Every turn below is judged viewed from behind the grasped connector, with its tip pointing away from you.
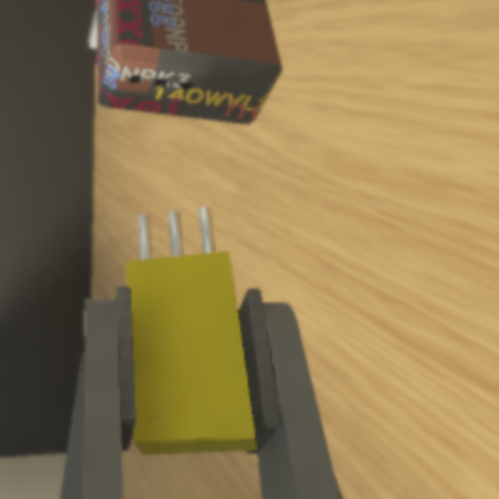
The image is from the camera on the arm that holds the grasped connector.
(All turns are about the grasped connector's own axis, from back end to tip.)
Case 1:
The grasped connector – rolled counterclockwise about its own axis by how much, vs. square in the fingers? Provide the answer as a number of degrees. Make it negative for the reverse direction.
13
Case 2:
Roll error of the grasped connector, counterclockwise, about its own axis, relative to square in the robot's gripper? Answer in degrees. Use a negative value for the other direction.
13
